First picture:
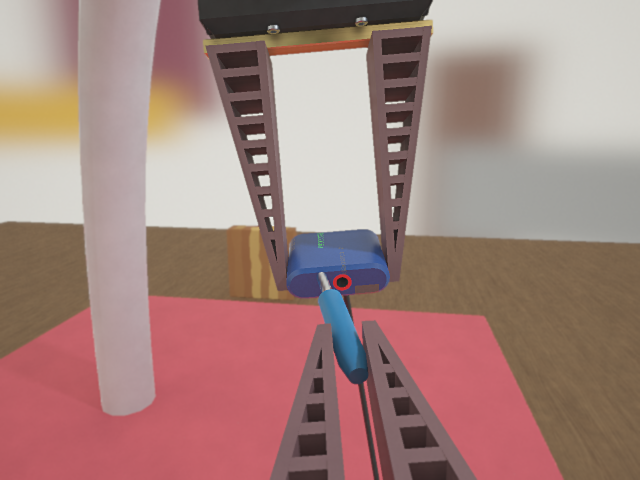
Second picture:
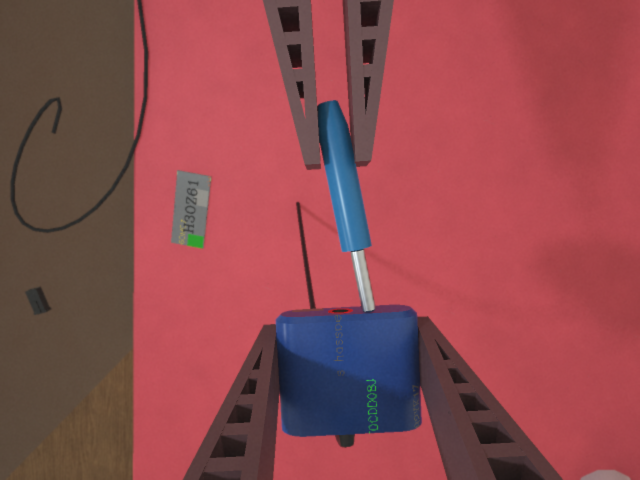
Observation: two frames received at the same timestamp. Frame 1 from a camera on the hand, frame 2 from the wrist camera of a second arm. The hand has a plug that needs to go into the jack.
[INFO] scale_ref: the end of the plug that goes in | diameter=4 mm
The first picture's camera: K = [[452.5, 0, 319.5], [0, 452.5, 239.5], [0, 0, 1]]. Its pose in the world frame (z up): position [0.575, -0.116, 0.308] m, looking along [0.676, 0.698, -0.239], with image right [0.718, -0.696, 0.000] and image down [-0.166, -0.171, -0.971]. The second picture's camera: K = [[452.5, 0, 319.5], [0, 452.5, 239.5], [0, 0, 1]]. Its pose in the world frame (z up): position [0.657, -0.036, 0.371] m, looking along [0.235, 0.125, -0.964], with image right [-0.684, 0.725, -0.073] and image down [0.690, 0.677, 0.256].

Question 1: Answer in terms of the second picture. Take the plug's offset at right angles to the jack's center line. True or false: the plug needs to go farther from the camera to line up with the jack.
True
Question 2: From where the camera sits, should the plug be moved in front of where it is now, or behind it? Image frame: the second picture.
behind
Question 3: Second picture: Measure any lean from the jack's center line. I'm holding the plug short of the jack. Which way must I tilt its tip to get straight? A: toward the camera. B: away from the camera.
A
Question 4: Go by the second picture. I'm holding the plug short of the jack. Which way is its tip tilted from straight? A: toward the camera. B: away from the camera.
B
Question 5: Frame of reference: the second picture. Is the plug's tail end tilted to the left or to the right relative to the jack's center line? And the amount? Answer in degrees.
8.4° left
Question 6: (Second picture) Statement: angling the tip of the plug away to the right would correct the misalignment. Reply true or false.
false
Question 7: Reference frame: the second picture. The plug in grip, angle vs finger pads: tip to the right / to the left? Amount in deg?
8.1° right
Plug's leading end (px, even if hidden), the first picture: (321, 276)
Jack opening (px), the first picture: (342, 282)
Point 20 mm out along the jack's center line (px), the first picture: (346, 312)
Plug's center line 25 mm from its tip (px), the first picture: (334, 310)
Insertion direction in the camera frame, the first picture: [-0.02, -0.44, 0.90]
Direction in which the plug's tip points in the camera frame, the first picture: [-0.17, -0.39, 0.90]
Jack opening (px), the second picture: (340, 311)
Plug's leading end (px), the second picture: (369, 311)
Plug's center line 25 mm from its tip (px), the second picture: (351, 223)
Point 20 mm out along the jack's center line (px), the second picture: (336, 241)
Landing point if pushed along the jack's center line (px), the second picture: (369, 312)
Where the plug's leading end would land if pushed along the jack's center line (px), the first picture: (321, 275)
